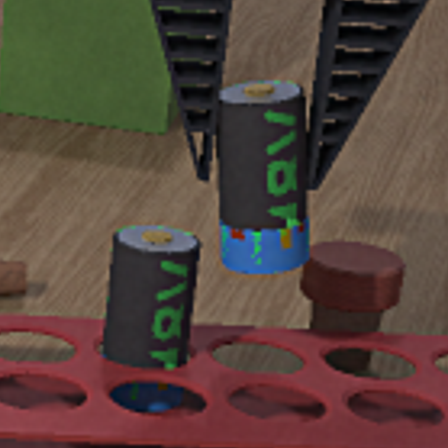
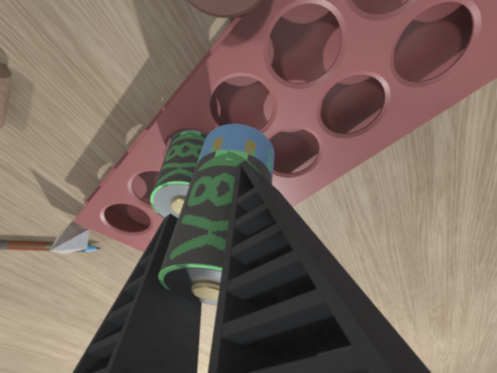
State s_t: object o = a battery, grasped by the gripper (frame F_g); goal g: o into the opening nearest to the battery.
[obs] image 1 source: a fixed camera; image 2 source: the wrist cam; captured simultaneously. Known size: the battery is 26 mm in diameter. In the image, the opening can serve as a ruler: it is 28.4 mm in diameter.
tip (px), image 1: (265, 259)
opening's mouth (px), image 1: (258, 354)
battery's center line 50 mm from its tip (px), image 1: (259, 92)
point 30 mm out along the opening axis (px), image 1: (271, 260)
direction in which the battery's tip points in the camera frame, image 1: [0.09, 0.87, 0.48]
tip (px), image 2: (238, 152)
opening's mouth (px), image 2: (241, 109)
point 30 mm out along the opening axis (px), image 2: (241, 147)
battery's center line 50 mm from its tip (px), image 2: (210, 289)
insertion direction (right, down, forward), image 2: [-0.01, -0.68, 0.74]
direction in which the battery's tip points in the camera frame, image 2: [0.11, -0.75, 0.65]
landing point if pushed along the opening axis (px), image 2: (239, 113)
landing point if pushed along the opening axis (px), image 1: (252, 355)
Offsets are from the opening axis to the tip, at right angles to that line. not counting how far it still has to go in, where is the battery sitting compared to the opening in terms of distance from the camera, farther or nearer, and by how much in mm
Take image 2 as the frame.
farther, 2.0 mm
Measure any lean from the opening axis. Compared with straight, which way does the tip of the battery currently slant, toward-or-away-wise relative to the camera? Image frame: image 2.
Toward the camera
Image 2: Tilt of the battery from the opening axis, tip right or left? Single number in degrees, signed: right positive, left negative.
7.0
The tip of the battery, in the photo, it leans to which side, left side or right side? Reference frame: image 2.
right
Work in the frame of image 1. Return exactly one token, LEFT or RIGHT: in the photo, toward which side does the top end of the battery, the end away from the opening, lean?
LEFT
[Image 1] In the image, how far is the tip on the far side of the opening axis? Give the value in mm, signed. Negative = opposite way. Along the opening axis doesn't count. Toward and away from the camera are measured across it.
-1.1
